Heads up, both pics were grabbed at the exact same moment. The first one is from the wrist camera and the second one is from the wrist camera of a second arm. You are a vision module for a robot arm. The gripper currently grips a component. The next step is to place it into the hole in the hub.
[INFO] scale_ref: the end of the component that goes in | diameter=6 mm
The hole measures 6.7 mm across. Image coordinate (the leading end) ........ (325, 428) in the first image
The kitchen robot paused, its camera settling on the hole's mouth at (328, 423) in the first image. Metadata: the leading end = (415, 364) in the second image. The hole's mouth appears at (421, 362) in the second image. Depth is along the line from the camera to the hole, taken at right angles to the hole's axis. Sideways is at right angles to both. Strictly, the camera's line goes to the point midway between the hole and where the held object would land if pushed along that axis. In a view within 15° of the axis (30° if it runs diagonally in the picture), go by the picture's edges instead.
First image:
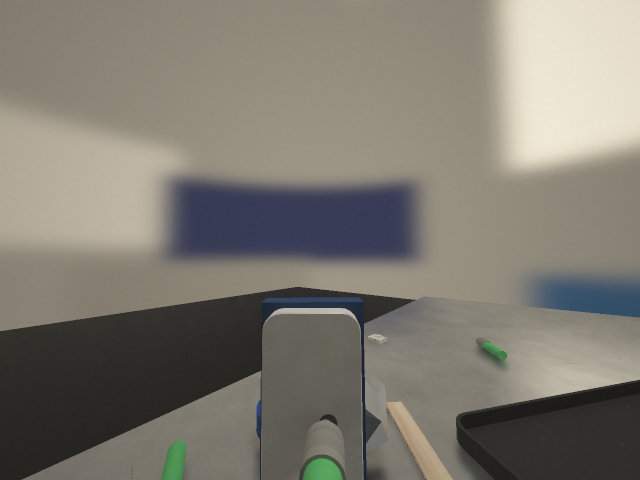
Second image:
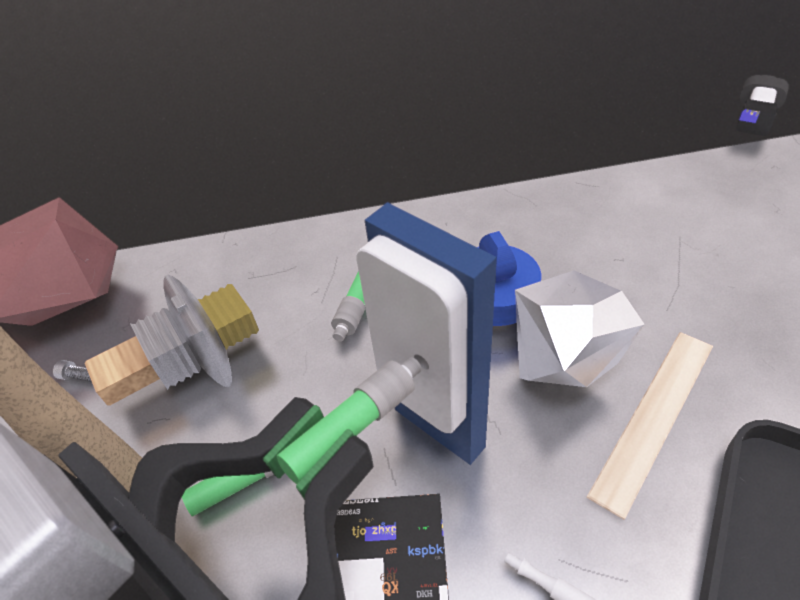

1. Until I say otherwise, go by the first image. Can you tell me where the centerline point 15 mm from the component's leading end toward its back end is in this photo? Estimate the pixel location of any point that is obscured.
(323, 459)
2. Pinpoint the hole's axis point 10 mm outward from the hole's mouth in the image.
(329, 444)
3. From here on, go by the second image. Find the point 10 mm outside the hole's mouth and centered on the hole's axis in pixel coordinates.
(401, 381)
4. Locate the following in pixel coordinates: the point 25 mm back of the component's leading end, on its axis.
(361, 409)
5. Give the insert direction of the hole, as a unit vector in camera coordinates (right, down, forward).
[0.66, -0.59, 0.47]
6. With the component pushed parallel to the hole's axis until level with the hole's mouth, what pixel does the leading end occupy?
(419, 360)
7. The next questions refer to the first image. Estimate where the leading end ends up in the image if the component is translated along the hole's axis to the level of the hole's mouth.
(325, 424)
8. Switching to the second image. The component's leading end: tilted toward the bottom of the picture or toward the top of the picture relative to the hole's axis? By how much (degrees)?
down, 4°
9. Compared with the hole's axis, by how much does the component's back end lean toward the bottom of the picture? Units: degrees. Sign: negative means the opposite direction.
-4
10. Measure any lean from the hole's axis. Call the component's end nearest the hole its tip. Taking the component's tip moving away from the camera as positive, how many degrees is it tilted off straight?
3°
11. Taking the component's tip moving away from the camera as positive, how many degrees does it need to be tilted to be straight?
-3°
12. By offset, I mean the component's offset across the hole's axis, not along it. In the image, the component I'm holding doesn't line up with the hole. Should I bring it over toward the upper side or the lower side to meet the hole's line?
lower
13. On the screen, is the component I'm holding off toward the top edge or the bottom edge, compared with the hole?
top
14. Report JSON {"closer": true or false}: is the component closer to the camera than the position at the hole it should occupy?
{"closer": false}
